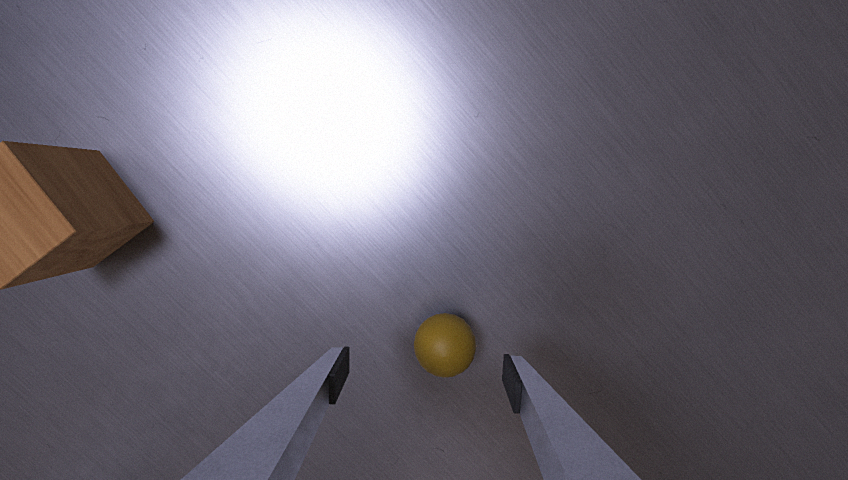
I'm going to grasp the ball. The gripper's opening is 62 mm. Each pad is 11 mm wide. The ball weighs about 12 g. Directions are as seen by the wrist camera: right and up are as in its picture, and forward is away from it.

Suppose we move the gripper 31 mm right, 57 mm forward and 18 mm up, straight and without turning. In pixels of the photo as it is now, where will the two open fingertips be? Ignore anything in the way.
[425, 295] and [537, 299]

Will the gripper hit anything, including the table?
No.

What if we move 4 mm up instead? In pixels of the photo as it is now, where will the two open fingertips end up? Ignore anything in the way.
[349, 349] and [502, 356]

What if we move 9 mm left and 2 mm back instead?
[325, 361] and [480, 368]
